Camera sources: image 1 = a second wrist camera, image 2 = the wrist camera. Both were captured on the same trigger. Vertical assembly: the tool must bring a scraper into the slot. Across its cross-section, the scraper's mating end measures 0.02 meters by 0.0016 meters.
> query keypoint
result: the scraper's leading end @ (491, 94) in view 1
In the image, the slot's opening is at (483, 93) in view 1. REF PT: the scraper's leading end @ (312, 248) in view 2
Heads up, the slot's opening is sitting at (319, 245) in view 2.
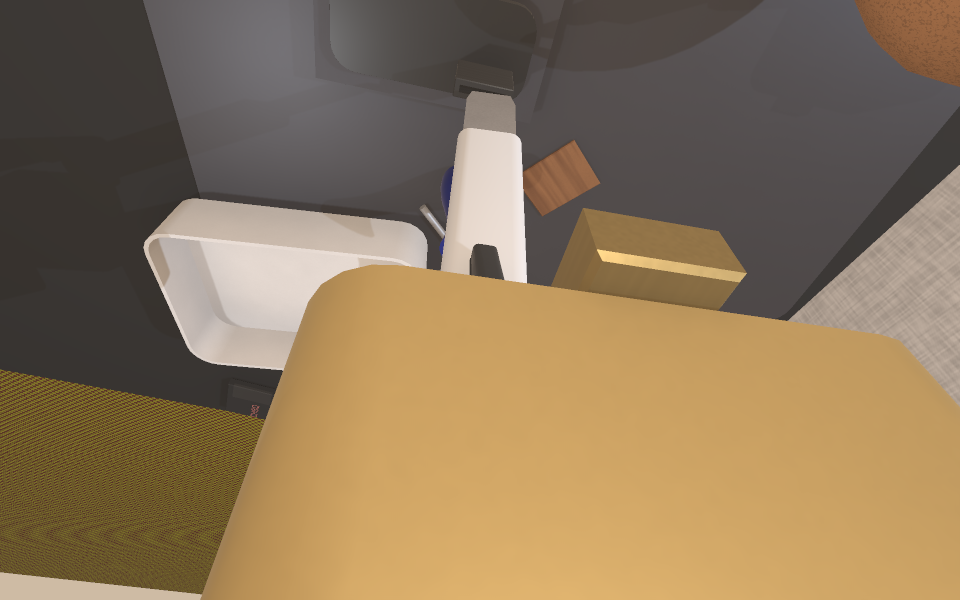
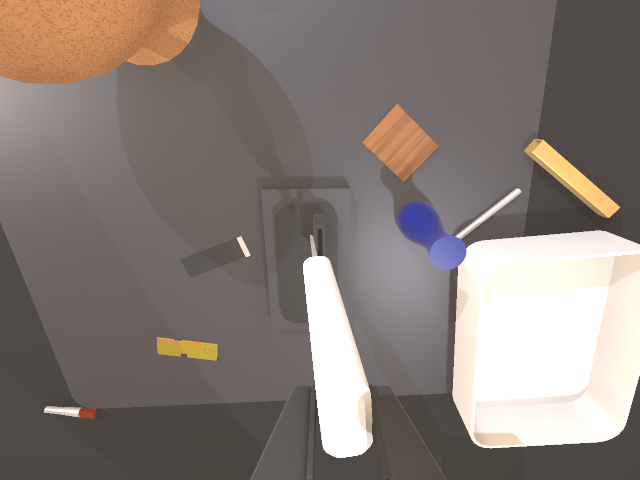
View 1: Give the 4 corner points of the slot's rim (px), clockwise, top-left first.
(459, 84), (507, 95), (506, 102), (458, 92)
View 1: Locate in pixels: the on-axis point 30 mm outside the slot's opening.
(482, 120)
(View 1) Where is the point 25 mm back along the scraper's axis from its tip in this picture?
(489, 124)
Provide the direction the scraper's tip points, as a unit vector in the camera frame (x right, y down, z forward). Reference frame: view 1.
[0.04, -0.75, 0.66]
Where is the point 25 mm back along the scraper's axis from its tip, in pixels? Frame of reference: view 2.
(315, 265)
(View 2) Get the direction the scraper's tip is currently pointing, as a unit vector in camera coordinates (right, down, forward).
[-0.09, -0.33, 0.94]
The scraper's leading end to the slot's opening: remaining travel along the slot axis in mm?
11 mm
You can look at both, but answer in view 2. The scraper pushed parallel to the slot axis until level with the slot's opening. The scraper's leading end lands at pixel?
(312, 241)
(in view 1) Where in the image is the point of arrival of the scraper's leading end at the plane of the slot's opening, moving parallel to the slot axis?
(491, 85)
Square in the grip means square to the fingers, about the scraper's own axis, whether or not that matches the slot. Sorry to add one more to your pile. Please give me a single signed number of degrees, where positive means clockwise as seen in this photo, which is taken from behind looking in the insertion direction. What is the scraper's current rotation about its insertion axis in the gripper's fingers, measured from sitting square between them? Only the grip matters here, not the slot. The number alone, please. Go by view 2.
-4
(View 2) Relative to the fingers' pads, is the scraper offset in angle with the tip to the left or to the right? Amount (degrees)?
6° left
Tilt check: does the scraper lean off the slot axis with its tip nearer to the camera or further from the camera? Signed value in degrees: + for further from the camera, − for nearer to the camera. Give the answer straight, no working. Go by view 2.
1
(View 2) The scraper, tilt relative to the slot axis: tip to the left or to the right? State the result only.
Left
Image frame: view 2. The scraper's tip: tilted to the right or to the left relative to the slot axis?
Left
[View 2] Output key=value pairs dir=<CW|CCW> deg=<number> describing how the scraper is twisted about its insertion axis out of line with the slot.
dir=CCW deg=4
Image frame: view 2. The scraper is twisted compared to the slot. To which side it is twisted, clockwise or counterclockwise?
Counterclockwise
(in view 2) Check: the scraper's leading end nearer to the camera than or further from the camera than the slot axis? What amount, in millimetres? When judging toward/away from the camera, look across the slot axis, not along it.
2 mm nearer
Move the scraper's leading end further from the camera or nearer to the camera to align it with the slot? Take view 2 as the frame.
Further
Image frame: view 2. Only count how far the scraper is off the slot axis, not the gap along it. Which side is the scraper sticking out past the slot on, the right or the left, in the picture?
left
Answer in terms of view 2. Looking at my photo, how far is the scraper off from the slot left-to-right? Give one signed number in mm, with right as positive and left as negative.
-4 mm
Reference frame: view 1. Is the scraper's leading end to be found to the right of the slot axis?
Yes
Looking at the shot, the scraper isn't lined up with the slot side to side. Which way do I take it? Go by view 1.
Left
